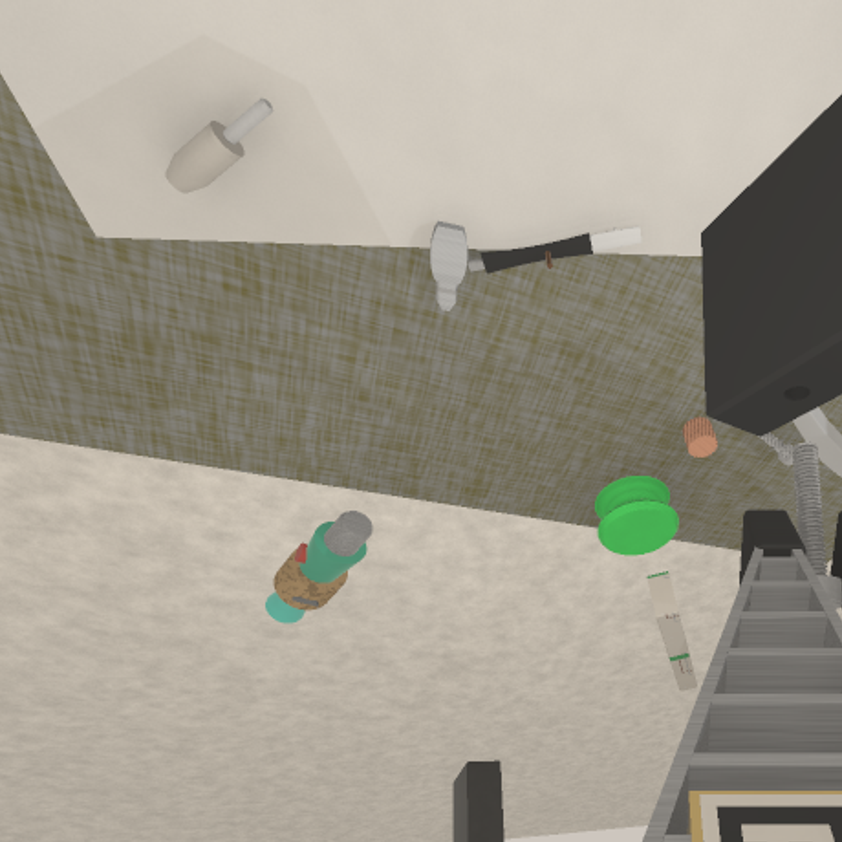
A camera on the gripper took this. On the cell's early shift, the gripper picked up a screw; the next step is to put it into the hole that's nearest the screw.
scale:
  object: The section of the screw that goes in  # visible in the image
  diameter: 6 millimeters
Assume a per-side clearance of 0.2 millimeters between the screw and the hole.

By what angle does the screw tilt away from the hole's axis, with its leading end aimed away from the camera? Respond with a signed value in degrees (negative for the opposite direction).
1
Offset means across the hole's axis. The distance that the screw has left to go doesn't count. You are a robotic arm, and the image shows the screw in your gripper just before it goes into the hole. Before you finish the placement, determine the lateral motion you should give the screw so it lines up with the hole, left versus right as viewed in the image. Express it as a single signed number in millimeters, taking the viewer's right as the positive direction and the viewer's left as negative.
-0.8 mm
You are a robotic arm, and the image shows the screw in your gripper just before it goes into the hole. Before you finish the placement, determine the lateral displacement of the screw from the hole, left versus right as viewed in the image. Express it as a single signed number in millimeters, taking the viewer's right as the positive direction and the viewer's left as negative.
+0.8 mm
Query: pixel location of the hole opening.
[796, 393]
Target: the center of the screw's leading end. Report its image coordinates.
[804, 447]
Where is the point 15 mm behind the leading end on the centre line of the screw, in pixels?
[808, 506]
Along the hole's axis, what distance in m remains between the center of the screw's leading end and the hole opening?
0.0150 m
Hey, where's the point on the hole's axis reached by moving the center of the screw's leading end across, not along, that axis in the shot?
[801, 449]
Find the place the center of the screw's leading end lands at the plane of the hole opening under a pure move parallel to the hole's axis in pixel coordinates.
[800, 391]
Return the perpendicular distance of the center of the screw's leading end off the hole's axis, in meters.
0.0012
